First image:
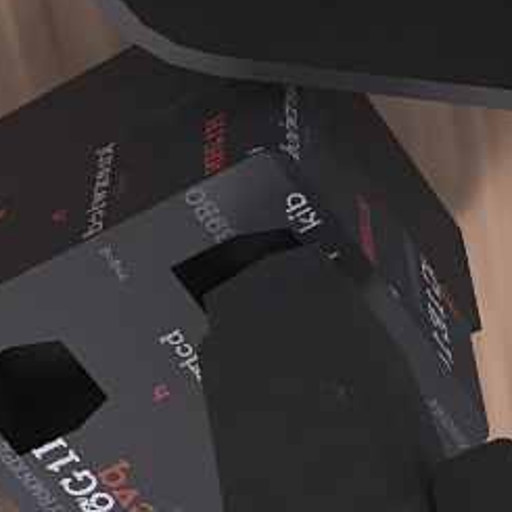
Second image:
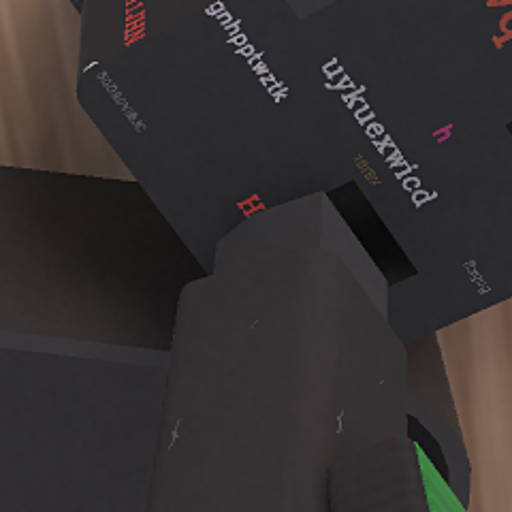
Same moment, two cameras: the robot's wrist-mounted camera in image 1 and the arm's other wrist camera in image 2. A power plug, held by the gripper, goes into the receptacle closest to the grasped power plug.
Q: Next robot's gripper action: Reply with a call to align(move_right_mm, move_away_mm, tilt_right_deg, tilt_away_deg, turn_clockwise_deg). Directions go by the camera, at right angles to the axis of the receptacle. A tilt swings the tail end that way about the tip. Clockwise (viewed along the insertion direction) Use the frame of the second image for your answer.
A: align(3.1, 1.8, 9, -5, 0)
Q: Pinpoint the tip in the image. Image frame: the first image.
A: x=288, y=304
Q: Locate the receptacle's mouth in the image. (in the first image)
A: x=257, y=285
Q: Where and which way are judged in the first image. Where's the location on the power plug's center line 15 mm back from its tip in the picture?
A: x=314, y=396
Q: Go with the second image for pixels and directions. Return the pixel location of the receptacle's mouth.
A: x=327, y=254
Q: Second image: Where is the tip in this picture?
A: x=296, y=253
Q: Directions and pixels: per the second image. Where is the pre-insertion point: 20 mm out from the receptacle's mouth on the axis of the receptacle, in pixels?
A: x=352, y=398
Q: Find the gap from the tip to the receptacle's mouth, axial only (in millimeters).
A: 1.4 mm
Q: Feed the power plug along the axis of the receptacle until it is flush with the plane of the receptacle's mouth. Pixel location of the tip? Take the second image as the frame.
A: x=295, y=244
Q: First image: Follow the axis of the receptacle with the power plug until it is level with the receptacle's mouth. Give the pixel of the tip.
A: x=287, y=295
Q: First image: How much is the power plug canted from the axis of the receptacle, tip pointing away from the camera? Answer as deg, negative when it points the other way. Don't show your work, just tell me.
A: 6
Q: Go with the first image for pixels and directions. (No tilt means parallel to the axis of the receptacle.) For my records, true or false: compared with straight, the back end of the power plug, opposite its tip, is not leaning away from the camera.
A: True
